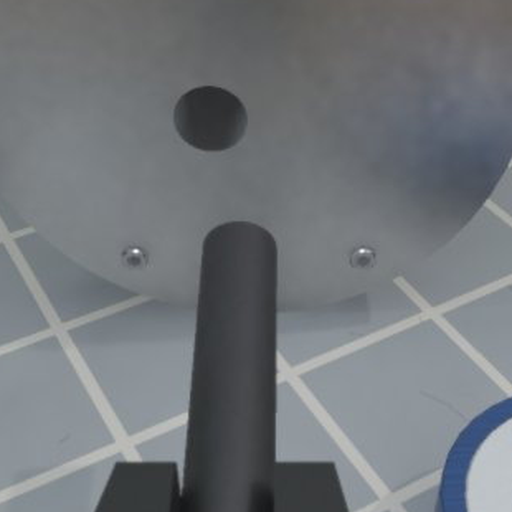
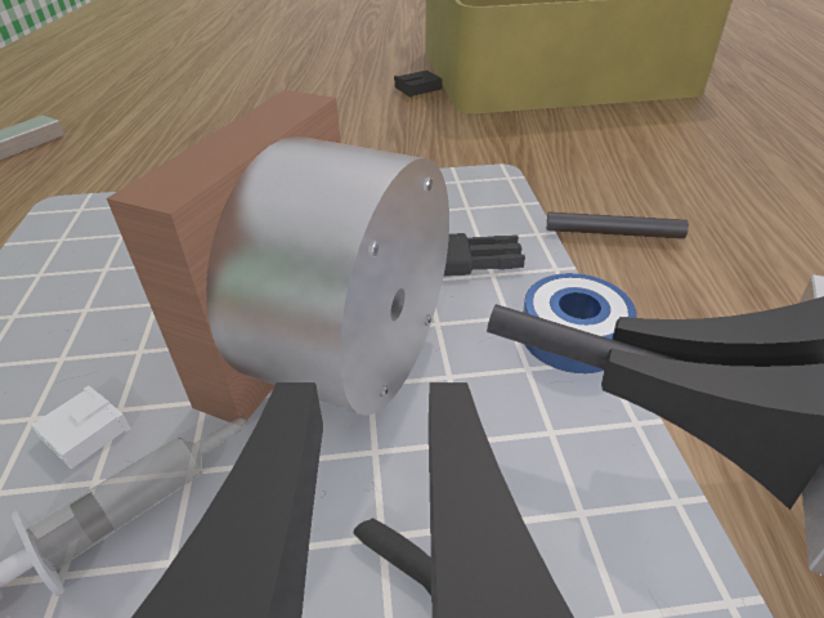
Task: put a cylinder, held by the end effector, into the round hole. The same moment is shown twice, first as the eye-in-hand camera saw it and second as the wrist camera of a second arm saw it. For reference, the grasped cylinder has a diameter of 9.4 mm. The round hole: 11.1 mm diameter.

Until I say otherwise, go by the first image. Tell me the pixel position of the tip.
(240, 249)
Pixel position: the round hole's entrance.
(210, 119)
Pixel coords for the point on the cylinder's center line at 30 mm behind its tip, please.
(230, 447)
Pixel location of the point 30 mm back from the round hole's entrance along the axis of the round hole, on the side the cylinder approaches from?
(196, 247)
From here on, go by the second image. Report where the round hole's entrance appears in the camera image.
(397, 304)
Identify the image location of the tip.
(491, 318)
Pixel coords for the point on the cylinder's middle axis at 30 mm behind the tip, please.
(586, 347)
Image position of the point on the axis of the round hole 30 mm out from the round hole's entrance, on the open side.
(486, 328)
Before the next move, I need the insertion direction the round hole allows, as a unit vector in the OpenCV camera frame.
[-0.92, -0.24, 0.31]
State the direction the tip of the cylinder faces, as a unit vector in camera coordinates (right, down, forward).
[-0.92, -0.29, 0.27]
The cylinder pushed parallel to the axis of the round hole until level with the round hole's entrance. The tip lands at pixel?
(404, 295)
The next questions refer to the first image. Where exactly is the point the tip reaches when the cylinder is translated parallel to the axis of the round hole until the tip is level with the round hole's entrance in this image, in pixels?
(247, 121)
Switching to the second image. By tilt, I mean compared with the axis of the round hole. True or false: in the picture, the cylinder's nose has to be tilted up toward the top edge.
False
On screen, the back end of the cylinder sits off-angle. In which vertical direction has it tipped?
Down
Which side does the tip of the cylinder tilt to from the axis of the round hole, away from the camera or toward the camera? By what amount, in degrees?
Toward, 3 degrees
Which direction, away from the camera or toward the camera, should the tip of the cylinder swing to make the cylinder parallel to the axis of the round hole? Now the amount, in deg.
Away, 3 degrees
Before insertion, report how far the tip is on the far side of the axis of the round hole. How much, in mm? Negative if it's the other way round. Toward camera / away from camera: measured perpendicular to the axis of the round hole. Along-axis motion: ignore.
4
